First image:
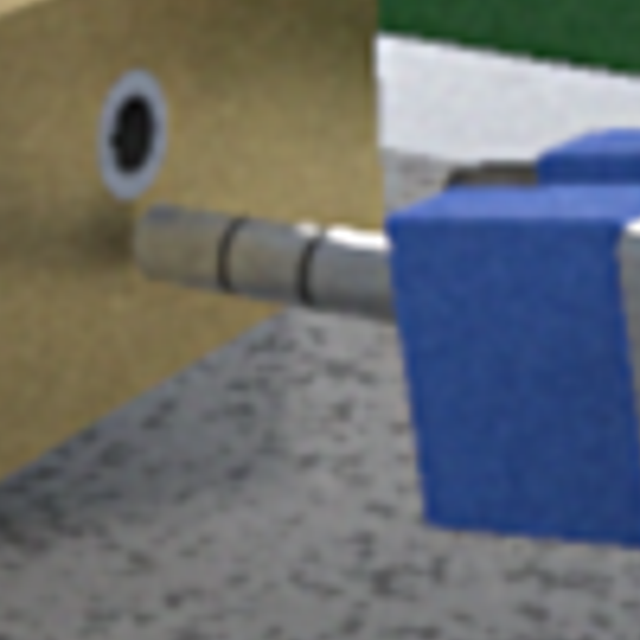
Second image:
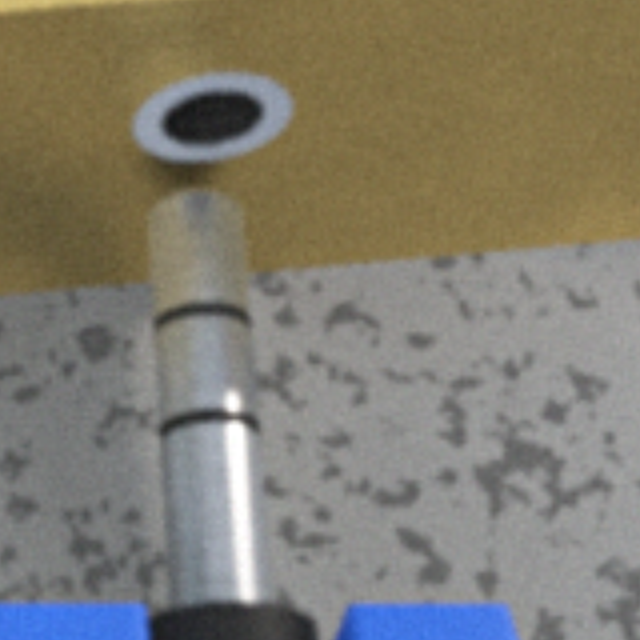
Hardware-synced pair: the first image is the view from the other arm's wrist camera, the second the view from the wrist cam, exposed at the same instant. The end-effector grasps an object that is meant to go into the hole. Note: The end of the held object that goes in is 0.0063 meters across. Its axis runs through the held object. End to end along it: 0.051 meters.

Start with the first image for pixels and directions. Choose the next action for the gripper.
Swing the object's tail end 4° to the far side, pivoting on its tip. Move the object 8.2 mm toward the top of the picture and 2.1 mm to the near side. Then guide it straight in.
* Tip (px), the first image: (148, 240)
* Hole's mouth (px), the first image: (132, 134)
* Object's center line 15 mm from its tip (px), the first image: (304, 267)
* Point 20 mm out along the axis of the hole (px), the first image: (354, 158)
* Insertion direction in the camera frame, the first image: [-0.81, -0.13, 0.57]
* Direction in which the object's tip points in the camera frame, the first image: [-0.77, -0.16, 0.62]
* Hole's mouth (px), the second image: (212, 118)
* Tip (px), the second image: (194, 204)
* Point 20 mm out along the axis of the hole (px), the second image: (258, 400)
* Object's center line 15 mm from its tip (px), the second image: (207, 407)
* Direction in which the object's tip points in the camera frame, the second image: [0.00, -0.89, 0.45]
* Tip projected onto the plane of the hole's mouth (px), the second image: (191, 186)
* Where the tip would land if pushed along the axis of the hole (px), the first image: (134, 238)
